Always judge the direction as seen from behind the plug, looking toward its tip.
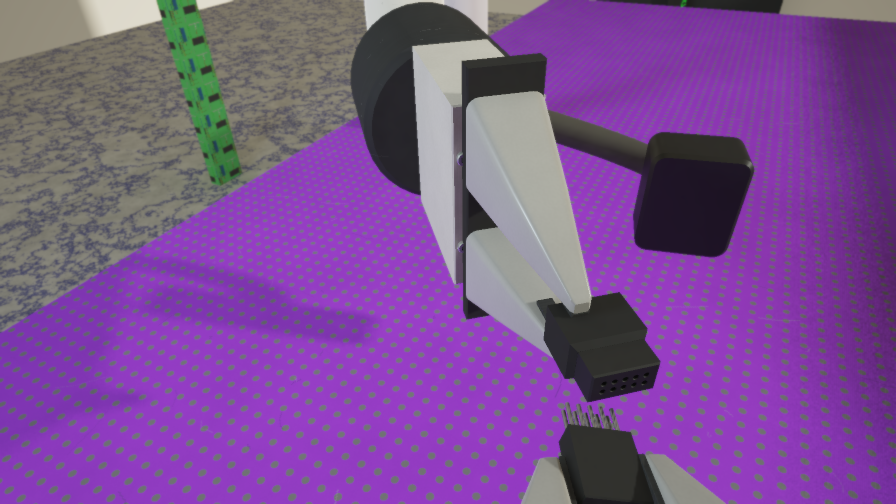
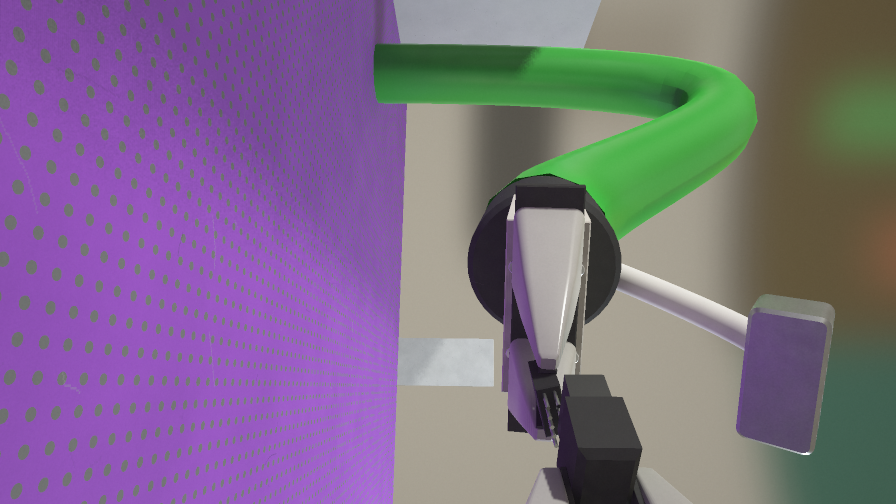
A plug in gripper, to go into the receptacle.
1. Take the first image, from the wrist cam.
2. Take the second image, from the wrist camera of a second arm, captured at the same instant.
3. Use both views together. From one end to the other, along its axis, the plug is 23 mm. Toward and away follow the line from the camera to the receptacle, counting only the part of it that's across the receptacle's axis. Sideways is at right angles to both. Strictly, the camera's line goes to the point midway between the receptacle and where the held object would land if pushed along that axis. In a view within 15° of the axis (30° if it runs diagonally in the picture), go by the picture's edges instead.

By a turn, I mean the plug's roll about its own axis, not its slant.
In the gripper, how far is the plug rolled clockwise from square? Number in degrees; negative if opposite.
14
